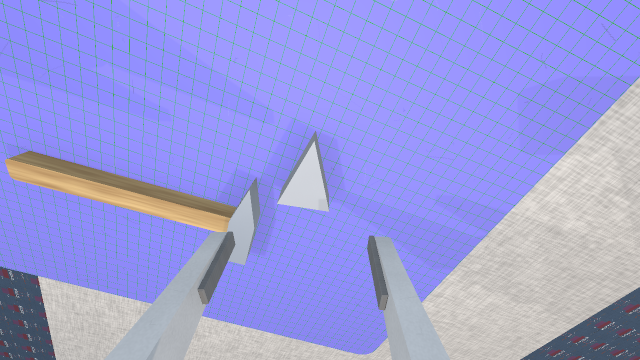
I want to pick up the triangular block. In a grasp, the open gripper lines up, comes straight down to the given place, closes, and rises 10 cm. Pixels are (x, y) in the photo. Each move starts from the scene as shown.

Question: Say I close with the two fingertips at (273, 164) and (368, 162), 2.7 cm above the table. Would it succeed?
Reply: No.

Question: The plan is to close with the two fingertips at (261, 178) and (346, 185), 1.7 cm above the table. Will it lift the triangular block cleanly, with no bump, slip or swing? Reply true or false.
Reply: true

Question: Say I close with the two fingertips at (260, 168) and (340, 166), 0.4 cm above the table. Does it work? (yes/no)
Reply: yes
